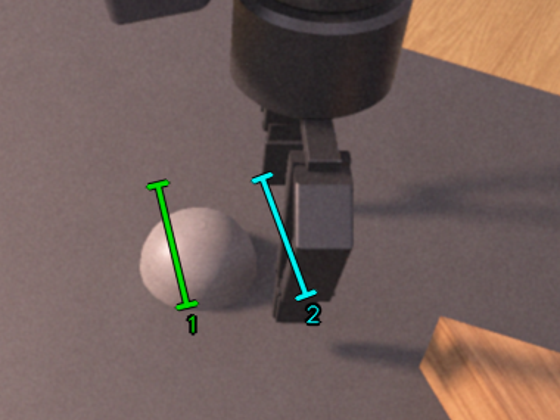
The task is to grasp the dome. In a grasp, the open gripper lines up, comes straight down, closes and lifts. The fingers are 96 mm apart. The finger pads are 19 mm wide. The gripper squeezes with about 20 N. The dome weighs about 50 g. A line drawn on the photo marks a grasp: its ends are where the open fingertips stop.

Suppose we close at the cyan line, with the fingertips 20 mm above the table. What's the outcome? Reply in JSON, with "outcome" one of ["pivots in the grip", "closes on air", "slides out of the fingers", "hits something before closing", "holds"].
{"outcome": "closes on air"}
